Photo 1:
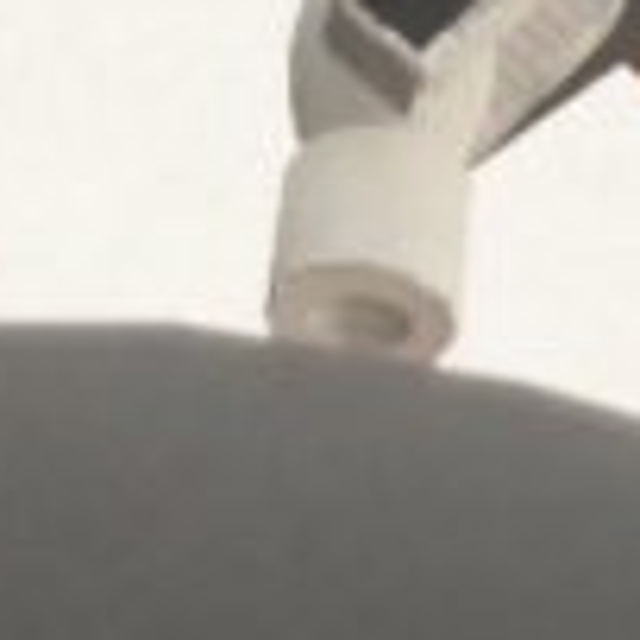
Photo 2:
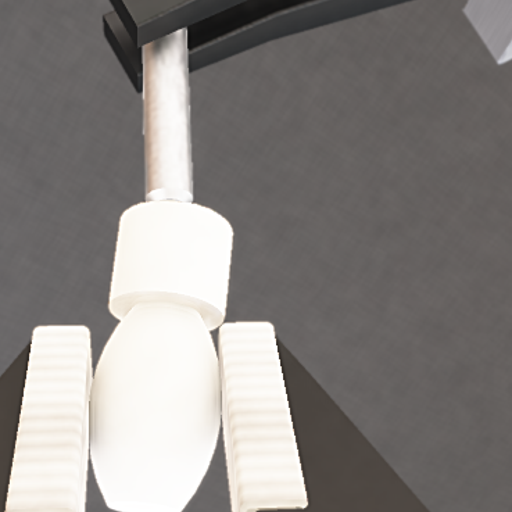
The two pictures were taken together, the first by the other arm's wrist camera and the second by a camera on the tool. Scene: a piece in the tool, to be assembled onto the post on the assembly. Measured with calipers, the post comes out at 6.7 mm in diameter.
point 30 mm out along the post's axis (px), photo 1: x=242, y=43
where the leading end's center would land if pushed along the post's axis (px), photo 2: x=174, y=166
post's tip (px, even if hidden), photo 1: x=190, y=416
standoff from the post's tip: 8 mm
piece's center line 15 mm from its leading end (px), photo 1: x=380, y=154
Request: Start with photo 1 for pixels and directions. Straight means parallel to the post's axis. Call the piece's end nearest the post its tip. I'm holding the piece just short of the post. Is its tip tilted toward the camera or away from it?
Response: Toward the camera.
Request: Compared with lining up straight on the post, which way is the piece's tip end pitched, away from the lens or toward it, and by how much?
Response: Toward the lens, 7.6°
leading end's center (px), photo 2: x=176, y=226
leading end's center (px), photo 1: x=361, y=324
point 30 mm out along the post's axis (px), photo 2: x=175, y=414
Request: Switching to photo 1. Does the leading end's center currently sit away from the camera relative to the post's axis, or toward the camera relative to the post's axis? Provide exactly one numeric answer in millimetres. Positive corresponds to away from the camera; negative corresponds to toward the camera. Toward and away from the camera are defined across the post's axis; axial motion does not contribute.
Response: 0
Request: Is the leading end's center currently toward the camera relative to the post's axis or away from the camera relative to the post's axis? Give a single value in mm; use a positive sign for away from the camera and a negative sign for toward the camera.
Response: 0
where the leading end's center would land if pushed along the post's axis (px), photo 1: x=348, y=435
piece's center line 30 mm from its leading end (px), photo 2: x=149, y=459
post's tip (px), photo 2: x=169, y=206
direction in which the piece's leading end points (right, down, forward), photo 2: [0.08, -0.94, 0.32]
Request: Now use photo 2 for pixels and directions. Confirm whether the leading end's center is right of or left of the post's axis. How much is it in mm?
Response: right, 1 mm
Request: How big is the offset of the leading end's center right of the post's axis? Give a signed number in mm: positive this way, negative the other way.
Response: 1
